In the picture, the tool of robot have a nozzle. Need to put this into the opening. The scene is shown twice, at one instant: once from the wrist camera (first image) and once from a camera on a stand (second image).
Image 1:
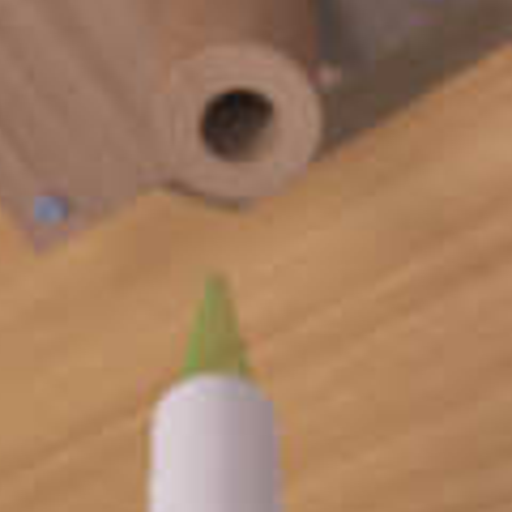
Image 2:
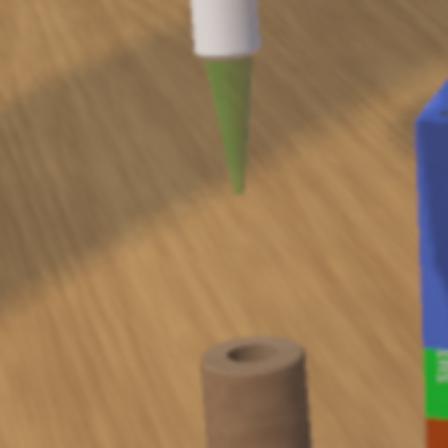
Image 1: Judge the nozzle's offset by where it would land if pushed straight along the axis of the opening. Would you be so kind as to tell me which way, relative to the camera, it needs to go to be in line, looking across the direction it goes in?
Toward the camera

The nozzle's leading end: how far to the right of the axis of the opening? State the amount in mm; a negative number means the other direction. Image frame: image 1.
-2.4

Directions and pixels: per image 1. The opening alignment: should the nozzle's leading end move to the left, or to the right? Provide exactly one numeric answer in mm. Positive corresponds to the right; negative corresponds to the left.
2.4

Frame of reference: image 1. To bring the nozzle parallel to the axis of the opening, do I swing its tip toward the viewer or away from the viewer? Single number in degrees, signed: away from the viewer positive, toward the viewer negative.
0.0

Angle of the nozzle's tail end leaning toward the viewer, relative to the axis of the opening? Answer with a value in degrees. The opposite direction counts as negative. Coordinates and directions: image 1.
0.0
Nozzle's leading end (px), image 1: (216, 277)
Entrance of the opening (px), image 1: (239, 126)
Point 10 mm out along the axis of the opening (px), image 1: (240, 172)
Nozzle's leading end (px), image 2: (239, 194)
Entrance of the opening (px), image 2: (252, 353)
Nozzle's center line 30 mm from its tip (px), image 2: (224, 14)
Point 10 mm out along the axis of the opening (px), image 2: (247, 296)
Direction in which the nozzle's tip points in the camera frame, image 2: [0.07, 0.98, 0.16]
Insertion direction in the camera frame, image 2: [0.07, 0.98, 0.16]
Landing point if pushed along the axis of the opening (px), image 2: (252, 358)
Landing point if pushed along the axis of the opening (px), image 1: (216, 136)
